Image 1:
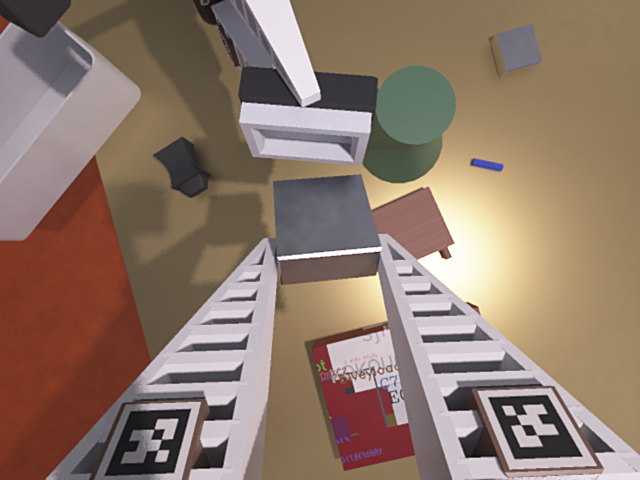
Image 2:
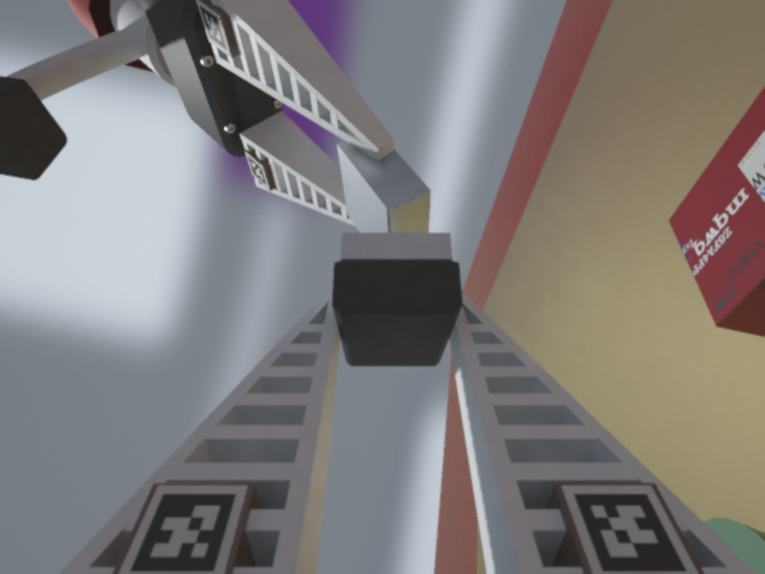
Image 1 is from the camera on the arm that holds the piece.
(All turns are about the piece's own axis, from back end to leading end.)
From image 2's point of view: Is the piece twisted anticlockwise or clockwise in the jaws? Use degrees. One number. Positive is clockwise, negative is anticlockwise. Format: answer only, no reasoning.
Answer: -1
